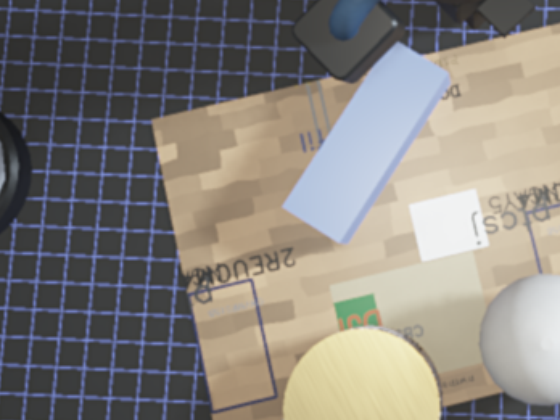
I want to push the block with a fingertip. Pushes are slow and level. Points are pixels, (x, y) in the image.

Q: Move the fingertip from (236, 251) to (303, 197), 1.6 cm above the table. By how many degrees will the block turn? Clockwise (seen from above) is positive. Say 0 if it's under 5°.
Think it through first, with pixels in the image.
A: In the image, it goes mostly right.
The center of mass is at (369, 142).
The push's line passes through the center of mass.
Pushing right, through the center of mass, slides it with almost no turn.
Answer: 0
